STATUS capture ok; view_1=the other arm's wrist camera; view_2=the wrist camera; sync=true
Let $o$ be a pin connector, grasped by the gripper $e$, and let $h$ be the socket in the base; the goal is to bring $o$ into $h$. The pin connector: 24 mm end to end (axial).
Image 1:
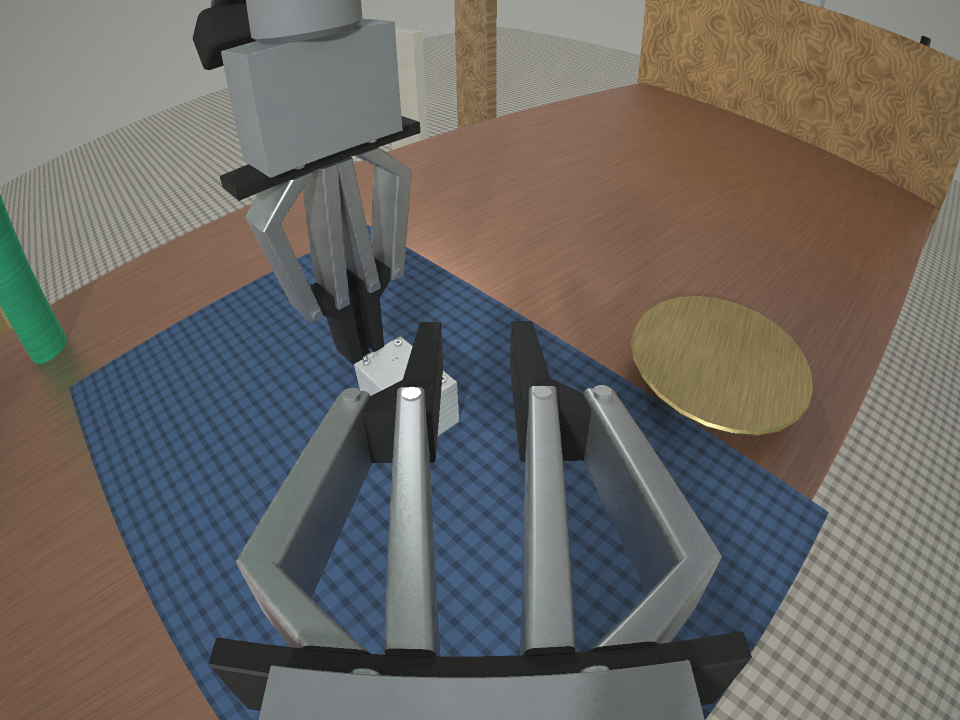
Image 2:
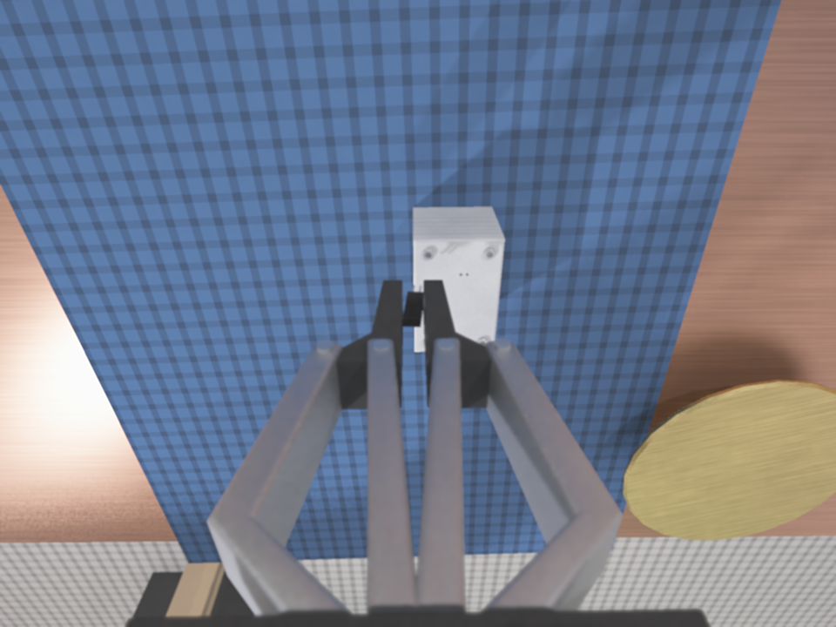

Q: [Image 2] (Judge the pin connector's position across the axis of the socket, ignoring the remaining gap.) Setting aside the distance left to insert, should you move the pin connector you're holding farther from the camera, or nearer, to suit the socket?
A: Farther
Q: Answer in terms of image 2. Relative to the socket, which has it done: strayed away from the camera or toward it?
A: toward
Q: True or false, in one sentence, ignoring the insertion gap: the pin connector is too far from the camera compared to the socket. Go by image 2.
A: False, it is not too far from the camera.
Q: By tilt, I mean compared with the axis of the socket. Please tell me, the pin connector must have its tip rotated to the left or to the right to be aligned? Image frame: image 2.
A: To the left.
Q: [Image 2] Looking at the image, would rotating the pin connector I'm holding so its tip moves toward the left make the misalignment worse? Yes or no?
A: No
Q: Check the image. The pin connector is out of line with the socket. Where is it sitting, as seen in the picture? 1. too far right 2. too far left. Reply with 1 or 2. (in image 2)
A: 2
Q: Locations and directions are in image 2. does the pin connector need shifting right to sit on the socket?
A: yes
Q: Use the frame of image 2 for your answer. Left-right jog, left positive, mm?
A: -18.1 mm
